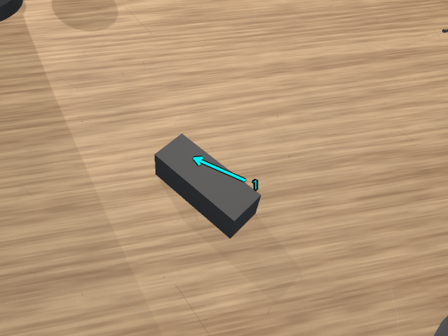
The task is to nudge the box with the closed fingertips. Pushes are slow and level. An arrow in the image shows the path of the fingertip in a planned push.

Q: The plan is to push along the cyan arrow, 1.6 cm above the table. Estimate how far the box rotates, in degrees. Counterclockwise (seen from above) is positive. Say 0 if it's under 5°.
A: 9
